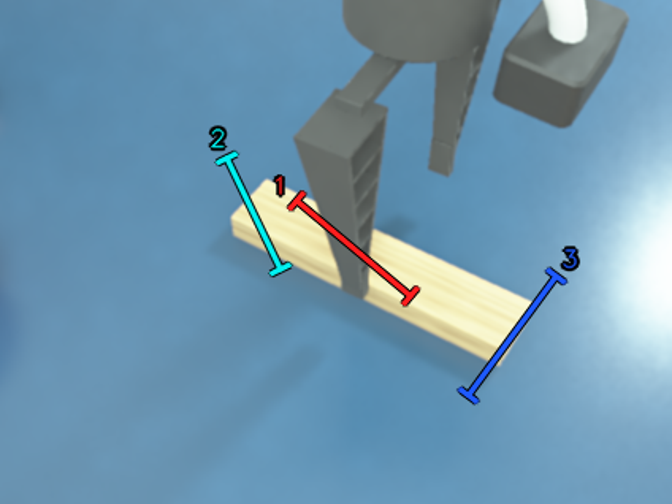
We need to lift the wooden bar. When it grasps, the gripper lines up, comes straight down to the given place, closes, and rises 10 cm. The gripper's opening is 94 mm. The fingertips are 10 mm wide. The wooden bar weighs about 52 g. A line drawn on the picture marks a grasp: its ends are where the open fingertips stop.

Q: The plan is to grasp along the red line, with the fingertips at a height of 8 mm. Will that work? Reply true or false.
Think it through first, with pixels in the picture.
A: Open fingertips: (296, 200) and (410, 296)
Way in: a finger hits the wooden bar at (421, 283).
Answer: false
